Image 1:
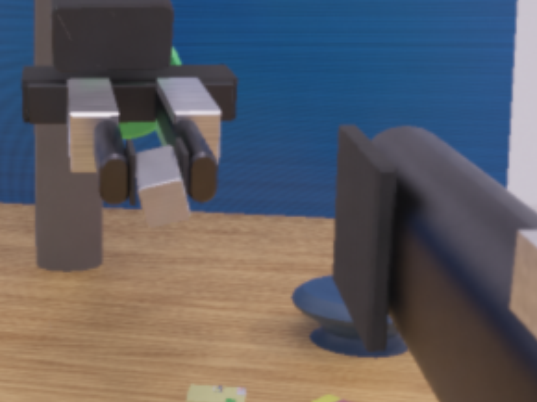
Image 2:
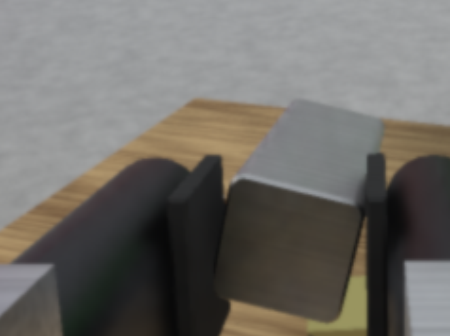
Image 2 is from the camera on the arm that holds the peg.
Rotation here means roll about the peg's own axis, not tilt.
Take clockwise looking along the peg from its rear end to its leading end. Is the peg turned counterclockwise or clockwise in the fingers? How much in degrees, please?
Clockwise, 14°
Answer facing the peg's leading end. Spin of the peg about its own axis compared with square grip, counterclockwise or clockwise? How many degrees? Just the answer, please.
Counterclockwise, 14°
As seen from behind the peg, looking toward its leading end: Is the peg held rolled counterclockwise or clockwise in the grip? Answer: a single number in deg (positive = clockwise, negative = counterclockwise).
14
